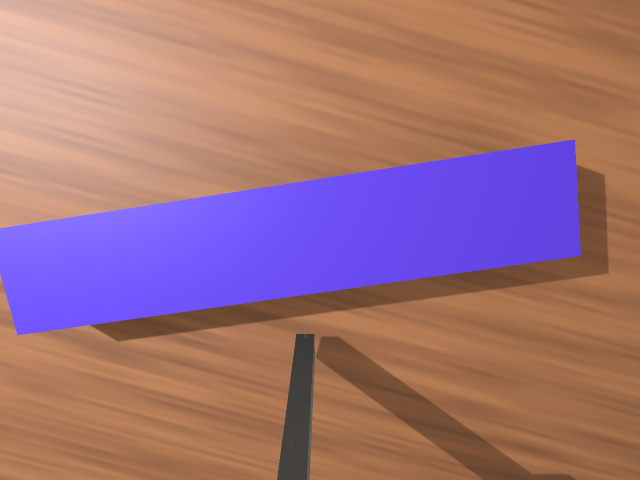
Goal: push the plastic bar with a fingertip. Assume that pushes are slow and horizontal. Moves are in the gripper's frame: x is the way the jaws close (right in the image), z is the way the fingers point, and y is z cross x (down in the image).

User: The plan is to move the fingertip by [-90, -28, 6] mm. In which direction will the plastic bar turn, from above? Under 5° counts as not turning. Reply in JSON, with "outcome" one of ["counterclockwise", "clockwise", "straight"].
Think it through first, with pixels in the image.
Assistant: The push goes from [305, 344] to [94, 282].
In the image, it goes mostly left.
The center of mass is at [284, 238].
The push's line passes below the center of mass.
Pushing left, below the center of mass, turns it clockwise.
Answer: {"outcome": "clockwise"}
